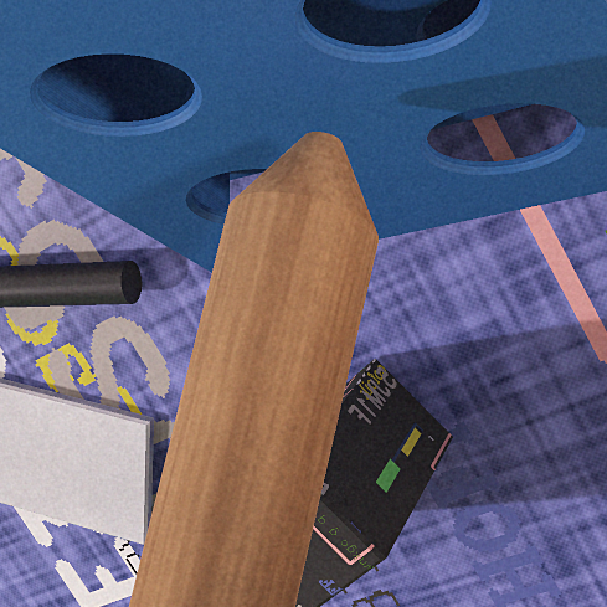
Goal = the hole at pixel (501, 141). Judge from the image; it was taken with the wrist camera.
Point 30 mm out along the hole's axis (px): (512, 367)
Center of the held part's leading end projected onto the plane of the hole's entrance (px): (322, 100)
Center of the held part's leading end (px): (323, 140)
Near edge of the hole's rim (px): (504, 107)
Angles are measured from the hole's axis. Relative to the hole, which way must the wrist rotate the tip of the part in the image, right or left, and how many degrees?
Left, 14 degrees
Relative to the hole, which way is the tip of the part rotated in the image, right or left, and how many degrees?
Right, 14 degrees
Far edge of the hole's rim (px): (498, 171)
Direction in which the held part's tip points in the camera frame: [0.24, -0.96, 0.16]
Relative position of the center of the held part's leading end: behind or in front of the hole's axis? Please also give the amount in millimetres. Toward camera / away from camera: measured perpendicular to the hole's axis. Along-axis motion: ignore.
15 mm in front
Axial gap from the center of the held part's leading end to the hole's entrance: 5 mm
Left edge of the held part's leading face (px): (304, 138)
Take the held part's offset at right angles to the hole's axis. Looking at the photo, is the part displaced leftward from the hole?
Yes
